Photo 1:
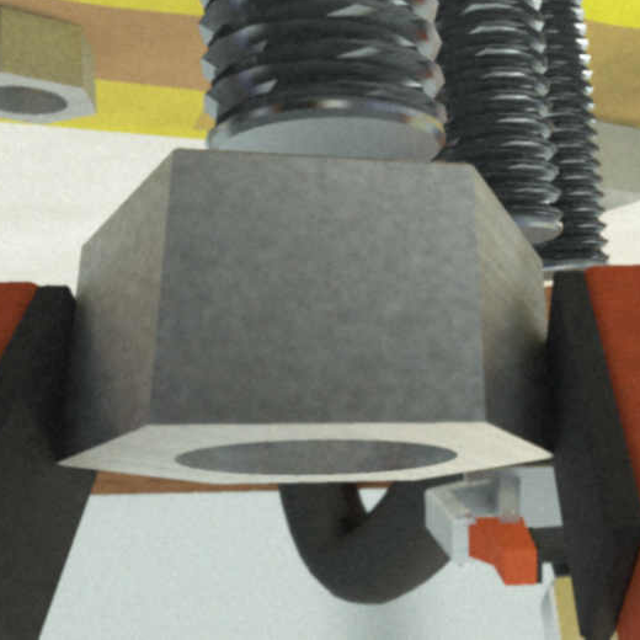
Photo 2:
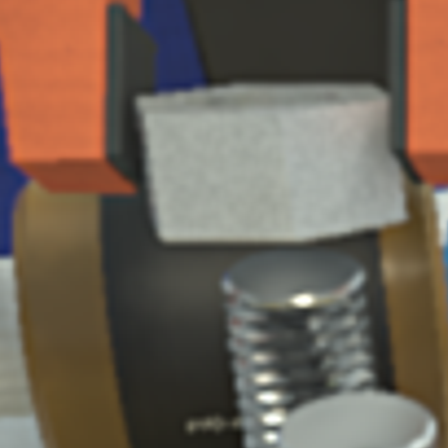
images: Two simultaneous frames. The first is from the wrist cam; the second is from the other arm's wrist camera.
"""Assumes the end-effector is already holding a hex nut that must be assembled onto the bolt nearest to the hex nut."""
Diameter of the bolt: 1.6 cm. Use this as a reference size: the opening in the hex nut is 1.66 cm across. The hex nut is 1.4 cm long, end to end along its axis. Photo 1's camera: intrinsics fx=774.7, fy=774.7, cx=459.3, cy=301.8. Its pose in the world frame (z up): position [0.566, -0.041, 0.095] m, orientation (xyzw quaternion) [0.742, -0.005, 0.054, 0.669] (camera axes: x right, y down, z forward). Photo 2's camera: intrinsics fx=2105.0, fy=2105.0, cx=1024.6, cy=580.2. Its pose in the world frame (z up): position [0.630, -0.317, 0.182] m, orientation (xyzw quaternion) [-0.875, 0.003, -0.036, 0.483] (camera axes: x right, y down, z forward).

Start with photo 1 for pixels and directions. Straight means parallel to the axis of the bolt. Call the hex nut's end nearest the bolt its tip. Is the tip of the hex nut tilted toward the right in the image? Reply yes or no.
yes
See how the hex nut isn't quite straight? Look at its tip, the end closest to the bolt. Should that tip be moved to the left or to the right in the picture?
Left
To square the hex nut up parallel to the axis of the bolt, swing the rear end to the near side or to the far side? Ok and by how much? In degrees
Far side, 12 deg
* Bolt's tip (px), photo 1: [330, 155]
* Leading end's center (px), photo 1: [324, 249]
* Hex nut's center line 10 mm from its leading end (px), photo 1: [321, 400]
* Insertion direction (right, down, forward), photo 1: [-0.09, -0.99, 0.10]
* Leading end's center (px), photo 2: [278, 220]
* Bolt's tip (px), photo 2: [293, 272]
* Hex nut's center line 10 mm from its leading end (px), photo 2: [267, 131]
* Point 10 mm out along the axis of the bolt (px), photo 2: [282, 190]
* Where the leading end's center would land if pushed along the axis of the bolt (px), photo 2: [285, 272]
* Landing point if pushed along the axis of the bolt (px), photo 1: [317, 156]
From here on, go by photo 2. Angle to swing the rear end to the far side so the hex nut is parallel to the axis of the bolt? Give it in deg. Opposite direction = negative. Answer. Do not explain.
-13
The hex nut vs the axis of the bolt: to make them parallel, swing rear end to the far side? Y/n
No
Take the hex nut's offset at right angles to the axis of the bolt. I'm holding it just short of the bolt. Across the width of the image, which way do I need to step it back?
To the right.
